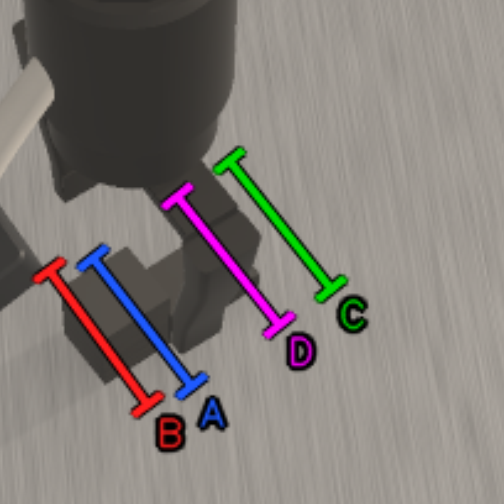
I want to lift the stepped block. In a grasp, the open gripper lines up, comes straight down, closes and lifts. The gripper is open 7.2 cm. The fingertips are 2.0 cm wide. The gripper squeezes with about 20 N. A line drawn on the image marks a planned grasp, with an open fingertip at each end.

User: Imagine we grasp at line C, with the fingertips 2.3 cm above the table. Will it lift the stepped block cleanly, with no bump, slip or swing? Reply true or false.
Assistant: false
